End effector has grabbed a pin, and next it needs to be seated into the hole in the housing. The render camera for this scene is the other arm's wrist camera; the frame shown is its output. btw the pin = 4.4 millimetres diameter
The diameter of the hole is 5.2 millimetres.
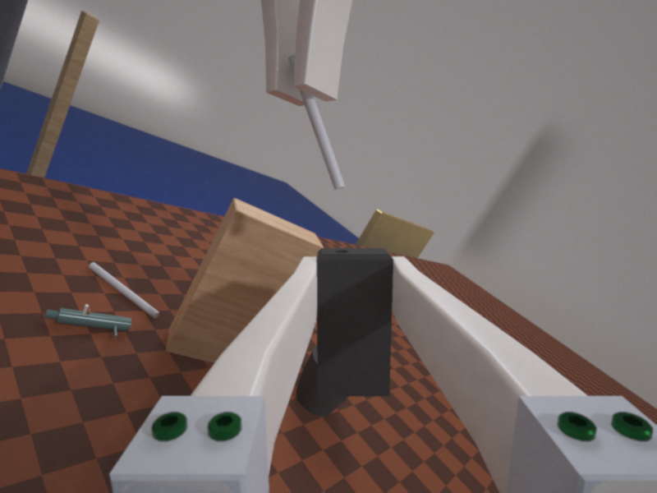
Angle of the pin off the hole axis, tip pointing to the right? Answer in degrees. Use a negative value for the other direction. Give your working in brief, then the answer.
Tip at (339, 188)
50 mm back along its center line: (297, 67)
If it were straight, that would be at (340, 53)
The difference has a component of 44.3 px to the left
At about 2.6 px/mm, that's 44.3 / 2.6 = 17.0 mm
Its back end leans asin(17.0 / 50) = 20° that way, so its tip points to the right
Answer: 20
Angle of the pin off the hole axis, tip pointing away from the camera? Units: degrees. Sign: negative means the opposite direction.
-7
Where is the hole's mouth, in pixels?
(341, 251)
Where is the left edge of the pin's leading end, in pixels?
(334, 190)
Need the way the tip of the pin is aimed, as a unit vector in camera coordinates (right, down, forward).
[0.34, 0.94, 0.04]
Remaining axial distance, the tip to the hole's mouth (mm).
25.6 mm
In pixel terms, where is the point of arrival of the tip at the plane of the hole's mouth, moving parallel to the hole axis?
(339, 251)
